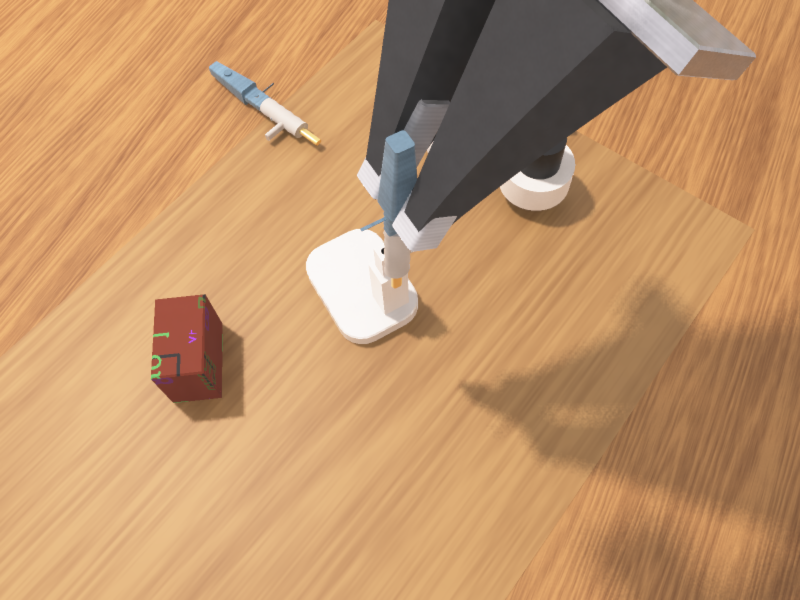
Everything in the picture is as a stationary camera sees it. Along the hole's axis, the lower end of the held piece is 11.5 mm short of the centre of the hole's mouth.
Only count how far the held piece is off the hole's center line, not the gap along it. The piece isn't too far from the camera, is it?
No, it isn't.

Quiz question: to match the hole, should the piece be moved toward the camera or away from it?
Away from it

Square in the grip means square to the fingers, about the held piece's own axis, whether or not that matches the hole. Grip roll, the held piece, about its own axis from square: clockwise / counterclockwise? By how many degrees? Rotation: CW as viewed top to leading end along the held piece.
Unclear from this view: somewhere between 18° clockwise and 10° counterclockwise. A closer look or another angle would help.

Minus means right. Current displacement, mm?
-3 mm

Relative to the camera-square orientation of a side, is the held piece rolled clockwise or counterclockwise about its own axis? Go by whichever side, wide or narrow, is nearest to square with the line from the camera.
Counterclockwise

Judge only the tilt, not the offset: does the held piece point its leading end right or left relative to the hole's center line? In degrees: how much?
Left, 3°

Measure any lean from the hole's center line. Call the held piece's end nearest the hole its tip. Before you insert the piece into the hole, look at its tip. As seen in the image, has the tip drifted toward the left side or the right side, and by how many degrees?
The left side, 3 degrees

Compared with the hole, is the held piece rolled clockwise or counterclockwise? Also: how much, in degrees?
Hard to tell from this view: somewhere between 4° clockwise and 23° counterclockwise. I'd look again from closer, or from another side.
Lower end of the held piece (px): (396, 284)
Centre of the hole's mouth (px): (386, 250)
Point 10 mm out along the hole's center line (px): (385, 235)
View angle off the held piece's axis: 29°
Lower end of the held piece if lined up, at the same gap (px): (384, 233)
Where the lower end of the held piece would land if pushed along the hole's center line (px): (397, 300)
